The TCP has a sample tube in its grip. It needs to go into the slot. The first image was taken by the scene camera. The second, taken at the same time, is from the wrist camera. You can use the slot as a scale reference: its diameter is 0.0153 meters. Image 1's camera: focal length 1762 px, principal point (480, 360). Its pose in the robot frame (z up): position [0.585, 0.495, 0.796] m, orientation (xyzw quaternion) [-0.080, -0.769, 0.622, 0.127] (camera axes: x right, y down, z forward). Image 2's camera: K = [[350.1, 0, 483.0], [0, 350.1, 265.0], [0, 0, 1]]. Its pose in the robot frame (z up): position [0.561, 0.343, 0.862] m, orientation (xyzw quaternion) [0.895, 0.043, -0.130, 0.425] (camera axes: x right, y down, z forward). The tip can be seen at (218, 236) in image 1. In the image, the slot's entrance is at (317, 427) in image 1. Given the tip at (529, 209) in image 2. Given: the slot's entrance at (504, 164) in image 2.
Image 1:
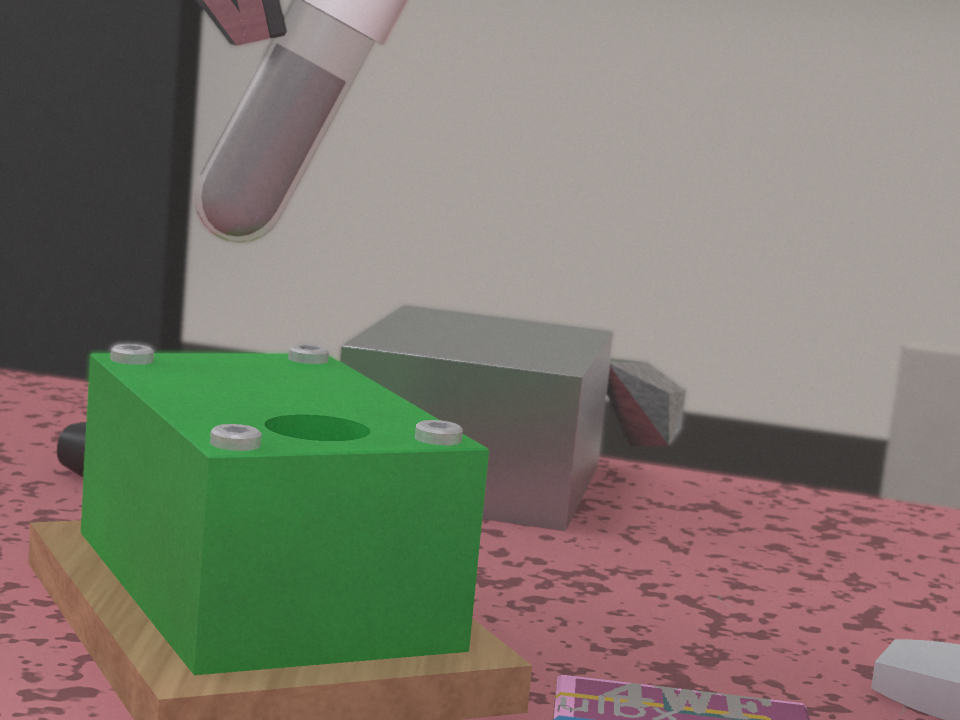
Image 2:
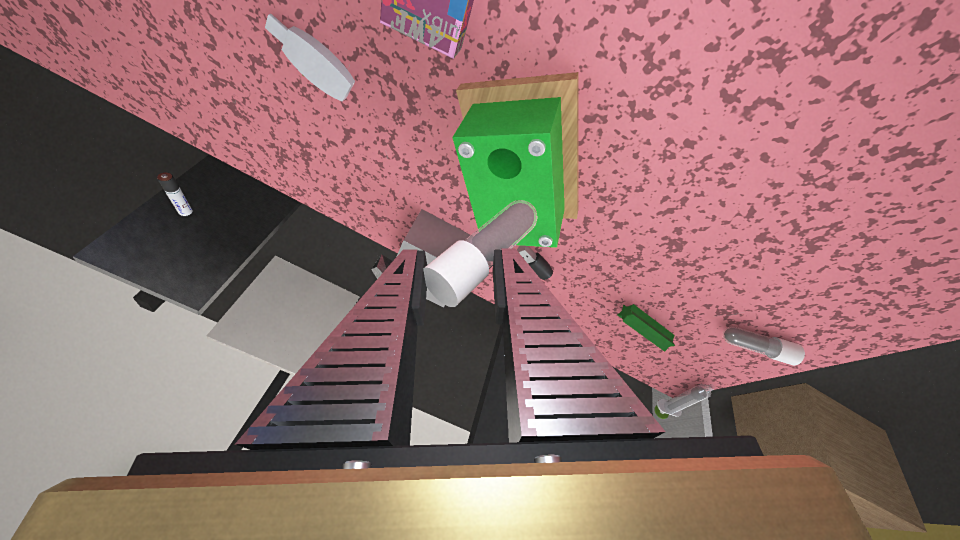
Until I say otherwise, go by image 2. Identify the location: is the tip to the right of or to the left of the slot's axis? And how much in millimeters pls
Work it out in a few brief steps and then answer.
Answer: Tip at (529, 209), slot at (504, 164)
Gap along the axis ≈ 26.9 mm
Pushed straight in, it lands at (541, 167)
Its miss has a component of 36.2 px right
Scale that way ≈ 2.34 px/mm
Offset = 36.2 / 2.34 = 15.5 mm
So: Right, 15.5 mm
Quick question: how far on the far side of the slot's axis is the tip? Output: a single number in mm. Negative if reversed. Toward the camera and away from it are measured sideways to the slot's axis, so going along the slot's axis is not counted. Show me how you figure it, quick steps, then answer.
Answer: Image 2: tip at (529, 209), slot at (504, 164)
Image 1: tip at (218, 236), slot at (317, 427)
Let g be the gap along the axis, d the offset away from image 2's camera, and s the offset to the right in image 2
s ≈ 15.5 mm
In image 2 it looks 11.3 mm out along the axis: 0.59 g + 0.8 d - 0.07 s = 11.3
In image 1 it looks 25.1 mm out along the axis: 0.97 g + 0.24 d = 25.1
Solving: g = 27.0 mm, d = -4.4 mm
So: -4.4
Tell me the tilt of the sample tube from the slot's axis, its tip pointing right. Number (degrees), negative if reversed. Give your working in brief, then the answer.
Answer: Tip at (529, 209)
30 mm back along its center line: (478, 253)
If it were straight, that would be at (511, 269)
The difference has a component of 36.8 px left
At about 3.05 px/mm, that's 36.8 / 3.05 = 12.1 mm
Its back end leans asin(12.1 / 30) = 24° that way, so its tip points right
So: 24
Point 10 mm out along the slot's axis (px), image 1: (323, 359)
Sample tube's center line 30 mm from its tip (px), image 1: (322, 42)
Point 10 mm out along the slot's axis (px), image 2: (498, 178)
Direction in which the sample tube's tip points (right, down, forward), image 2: [0.63, -0.58, 0.52]
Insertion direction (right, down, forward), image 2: [0.27, -0.75, 0.61]
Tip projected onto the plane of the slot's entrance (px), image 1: (206, 426)
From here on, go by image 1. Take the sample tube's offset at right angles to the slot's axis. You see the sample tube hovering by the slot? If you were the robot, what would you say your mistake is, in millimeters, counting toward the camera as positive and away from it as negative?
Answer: +3.8 mm
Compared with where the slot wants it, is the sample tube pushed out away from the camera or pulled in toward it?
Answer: Pulled in
